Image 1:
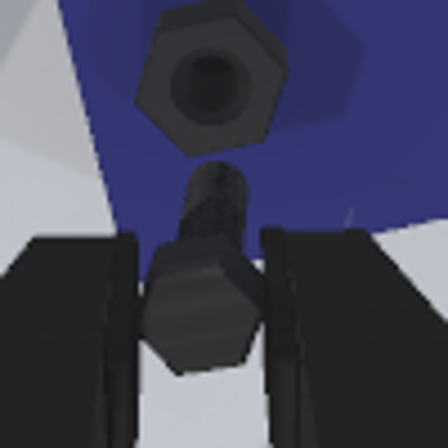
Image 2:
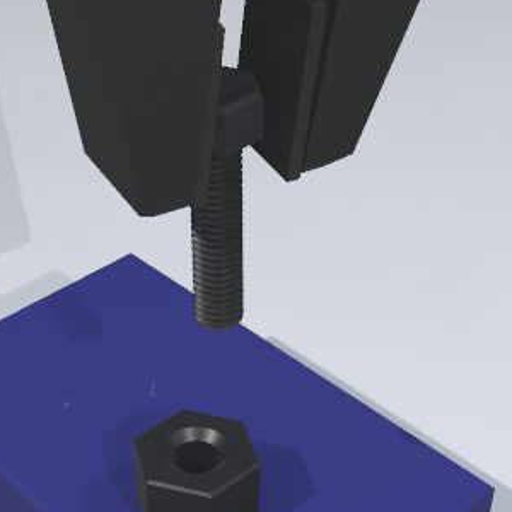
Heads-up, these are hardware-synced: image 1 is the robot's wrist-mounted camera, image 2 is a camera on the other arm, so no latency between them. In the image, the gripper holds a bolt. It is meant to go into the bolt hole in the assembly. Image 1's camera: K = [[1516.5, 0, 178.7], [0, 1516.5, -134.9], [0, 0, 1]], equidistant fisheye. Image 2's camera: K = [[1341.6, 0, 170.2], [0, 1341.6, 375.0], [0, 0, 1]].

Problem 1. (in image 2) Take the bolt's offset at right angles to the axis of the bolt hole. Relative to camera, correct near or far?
Far

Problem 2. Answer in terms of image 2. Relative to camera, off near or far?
Near

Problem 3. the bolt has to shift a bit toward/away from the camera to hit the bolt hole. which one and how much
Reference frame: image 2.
away, 2.5 mm

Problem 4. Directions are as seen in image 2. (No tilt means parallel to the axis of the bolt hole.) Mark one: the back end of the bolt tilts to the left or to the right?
left

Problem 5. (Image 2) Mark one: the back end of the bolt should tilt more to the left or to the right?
right

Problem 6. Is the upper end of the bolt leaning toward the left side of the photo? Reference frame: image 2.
Yes

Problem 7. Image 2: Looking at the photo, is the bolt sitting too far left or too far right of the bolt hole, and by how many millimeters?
Too far right, 2.7 mm

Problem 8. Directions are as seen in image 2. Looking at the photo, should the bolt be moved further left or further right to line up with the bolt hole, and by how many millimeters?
Further left, 2.7 mm
